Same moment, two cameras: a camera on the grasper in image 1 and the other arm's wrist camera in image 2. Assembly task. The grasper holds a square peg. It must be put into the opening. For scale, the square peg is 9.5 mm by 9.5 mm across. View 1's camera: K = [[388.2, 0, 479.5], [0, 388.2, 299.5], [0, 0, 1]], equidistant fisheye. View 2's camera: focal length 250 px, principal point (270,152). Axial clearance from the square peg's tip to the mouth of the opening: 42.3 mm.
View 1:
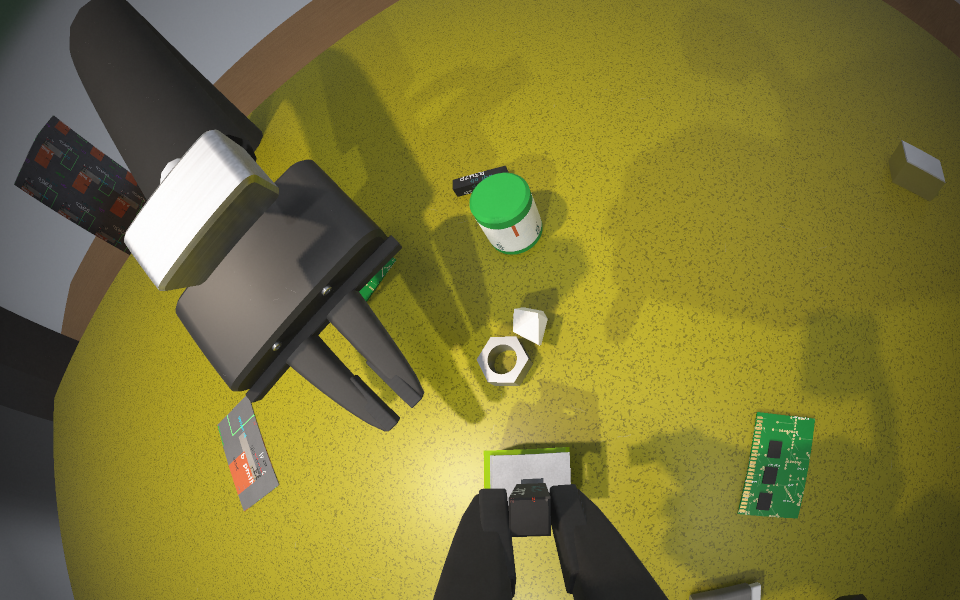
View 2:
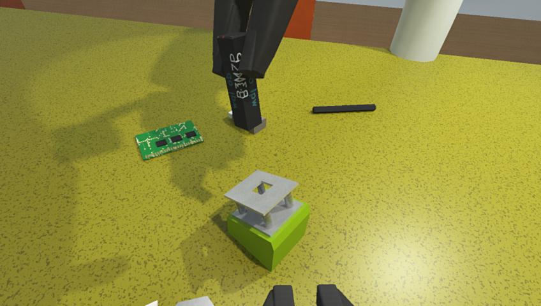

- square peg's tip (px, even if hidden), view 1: (531,497)
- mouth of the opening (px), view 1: (532,490)
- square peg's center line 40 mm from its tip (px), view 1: (529,516)
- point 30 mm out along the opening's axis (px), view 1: (547,497)
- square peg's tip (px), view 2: (248,125)
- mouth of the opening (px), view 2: (261,187)
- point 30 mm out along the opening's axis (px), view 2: (247,143)
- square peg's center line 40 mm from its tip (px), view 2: (233,37)
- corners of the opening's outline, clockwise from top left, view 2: (249,190), (261,180), (273,185), (261,194)
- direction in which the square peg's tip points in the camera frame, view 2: [0.10, 0.82, 0.57]
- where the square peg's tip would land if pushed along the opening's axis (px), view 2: (268,192)
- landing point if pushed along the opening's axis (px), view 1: (514,486)

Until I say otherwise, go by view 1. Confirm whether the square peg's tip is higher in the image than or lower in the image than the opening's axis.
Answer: higher

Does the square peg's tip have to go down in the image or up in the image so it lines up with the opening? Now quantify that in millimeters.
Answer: down, 1.7 mm

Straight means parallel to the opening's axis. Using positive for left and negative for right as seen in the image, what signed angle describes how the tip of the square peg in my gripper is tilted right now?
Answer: -10°

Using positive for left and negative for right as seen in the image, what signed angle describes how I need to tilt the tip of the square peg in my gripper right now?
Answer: 10°

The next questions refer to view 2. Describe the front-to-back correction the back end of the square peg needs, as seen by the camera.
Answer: Leaning away from the camera

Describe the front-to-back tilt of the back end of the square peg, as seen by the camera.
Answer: Leaning toward the camera

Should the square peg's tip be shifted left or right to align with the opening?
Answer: left
